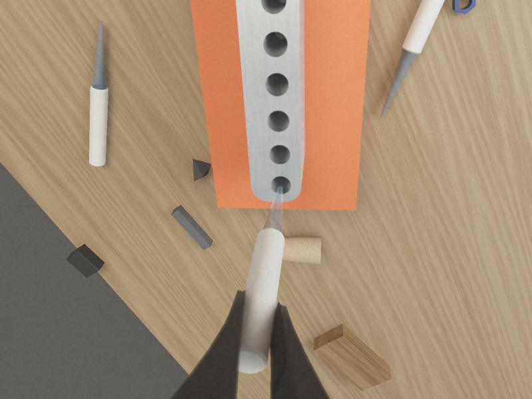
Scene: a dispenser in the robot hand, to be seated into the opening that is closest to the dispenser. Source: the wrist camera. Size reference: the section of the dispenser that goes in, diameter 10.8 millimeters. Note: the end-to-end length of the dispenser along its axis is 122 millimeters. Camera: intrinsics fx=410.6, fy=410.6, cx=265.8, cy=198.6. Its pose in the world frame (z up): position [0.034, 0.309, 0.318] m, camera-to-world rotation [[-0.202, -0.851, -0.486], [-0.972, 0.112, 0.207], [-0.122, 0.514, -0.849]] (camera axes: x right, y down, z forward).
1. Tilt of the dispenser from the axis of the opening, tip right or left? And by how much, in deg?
0.0°
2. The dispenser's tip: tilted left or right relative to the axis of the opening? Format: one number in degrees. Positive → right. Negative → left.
0.0
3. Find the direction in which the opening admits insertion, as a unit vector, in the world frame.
[0.00, 0.00, -1.00]
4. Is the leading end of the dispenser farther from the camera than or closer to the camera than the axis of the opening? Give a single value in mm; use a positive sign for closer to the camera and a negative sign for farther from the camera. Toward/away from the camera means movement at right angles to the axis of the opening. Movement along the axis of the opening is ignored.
0.0
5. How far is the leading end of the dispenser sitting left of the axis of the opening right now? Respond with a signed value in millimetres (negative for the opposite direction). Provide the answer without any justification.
0.0
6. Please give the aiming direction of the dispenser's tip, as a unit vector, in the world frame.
[0.00, 0.00, -1.00]
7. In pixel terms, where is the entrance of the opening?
(280, 185)
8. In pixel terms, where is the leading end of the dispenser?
(280, 187)
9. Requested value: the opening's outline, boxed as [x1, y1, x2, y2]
[270, 176, 291, 194]
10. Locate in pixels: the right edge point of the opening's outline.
(291, 187)
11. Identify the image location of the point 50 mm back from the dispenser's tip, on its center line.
(271, 237)
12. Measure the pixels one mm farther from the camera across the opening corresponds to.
1.5
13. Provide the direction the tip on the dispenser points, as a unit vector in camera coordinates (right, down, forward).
[0.12, -0.51, 0.85]
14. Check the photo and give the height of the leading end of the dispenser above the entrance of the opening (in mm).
3.0 mm
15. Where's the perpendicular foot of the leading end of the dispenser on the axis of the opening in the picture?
(280, 187)
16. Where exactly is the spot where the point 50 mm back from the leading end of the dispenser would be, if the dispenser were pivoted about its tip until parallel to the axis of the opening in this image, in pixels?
(271, 237)
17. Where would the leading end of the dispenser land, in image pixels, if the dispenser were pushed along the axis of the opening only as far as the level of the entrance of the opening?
(280, 185)
